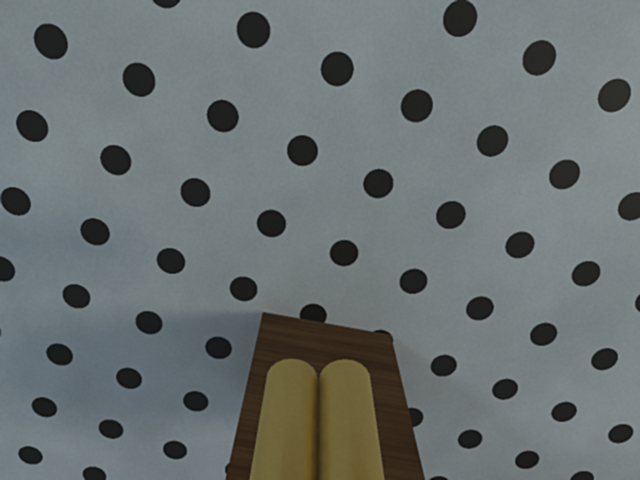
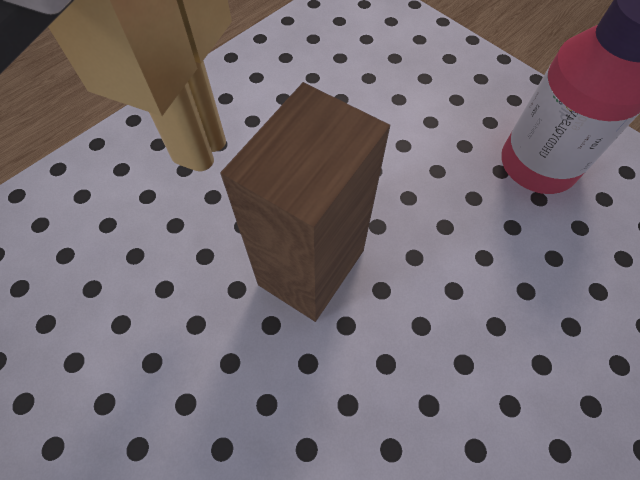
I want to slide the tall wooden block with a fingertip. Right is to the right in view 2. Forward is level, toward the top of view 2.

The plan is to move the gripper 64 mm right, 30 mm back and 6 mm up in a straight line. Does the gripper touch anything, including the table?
Yes
